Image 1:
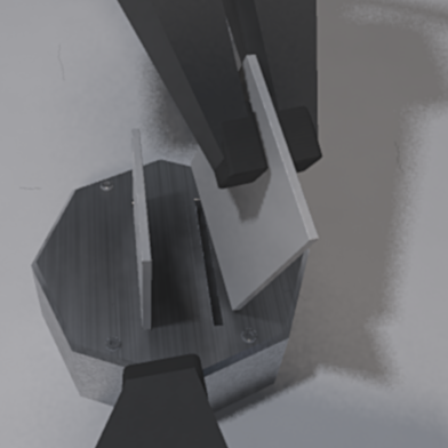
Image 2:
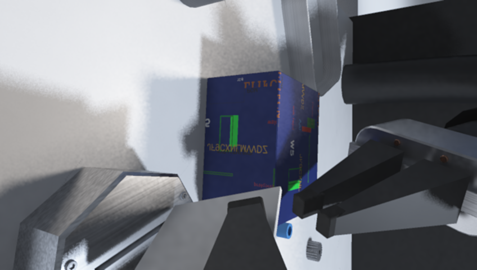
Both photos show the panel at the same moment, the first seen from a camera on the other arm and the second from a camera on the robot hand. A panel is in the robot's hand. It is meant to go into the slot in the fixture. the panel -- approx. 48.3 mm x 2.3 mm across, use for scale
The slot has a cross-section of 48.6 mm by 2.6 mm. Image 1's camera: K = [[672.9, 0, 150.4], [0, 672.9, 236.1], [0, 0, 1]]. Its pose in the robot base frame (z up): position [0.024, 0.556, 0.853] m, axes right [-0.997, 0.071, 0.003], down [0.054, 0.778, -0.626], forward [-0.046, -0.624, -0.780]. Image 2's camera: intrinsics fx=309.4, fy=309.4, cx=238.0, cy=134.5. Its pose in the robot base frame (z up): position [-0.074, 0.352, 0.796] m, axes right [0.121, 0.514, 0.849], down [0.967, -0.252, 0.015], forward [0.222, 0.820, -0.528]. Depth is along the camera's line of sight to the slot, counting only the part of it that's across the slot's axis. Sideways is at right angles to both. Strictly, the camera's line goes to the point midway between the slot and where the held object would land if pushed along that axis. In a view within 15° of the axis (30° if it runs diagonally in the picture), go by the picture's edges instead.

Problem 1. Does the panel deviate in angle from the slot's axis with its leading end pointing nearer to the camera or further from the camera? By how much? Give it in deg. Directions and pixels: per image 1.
further, 14 degrees
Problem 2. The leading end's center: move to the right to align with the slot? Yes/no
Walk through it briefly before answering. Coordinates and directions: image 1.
Leading end at (214, 233), slot at (207, 257)
Gap along the axis ≈ 9.0 mm
Pushed straight in, it lands at (211, 252)
Its miss has a component of 3.3 px to the right
Scale that way ≈ 3.24 px/mm
Offset = 3.3 / 3.24 = 1.0 mm
Final answer: no
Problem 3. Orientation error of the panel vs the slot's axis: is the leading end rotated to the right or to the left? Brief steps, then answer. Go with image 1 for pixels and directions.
Leading end at (214, 233)
50 mm back along its center line: (274, 151)
If it were straight, that would be at (229, 104)
The difference has a component of 49.0 px to the right
At about 4.23 px/mm, that's 49.0 / 4.23 = 11.6 mm
Its back end leans asin(11.6 / 50) = 13° that way, so its leading end points to the left
Final answer: left
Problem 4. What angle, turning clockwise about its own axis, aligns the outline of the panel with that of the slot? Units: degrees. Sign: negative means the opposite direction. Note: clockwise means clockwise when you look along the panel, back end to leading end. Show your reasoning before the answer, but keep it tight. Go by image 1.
Across its leading end, its midline runs from (193, 163) to (236, 310)
Matched to the slot, that would run from (208, 162) to (220, 311)
So it's rolled about 11° anticlockwise
Final answer: 11
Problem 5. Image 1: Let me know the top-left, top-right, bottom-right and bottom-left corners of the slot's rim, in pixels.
(194, 199), (202, 198), (222, 325), (213, 325)
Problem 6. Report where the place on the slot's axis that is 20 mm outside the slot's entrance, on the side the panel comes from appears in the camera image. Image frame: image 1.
(212, 215)
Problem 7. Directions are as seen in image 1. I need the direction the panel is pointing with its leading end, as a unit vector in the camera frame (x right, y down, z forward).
[-0.20, 0.38, 0.90]
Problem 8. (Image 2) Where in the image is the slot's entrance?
(143, 238)
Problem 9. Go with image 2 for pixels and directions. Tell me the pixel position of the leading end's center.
(154, 241)
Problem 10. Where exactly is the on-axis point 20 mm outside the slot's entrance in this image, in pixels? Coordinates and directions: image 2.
(177, 247)
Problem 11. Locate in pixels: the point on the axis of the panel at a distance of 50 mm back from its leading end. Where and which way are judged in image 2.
(265, 226)
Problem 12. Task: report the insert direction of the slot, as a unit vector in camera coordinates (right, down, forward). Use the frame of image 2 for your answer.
[-0.85, -0.01, 0.53]
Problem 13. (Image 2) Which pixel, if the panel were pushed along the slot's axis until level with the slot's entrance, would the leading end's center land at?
(139, 237)
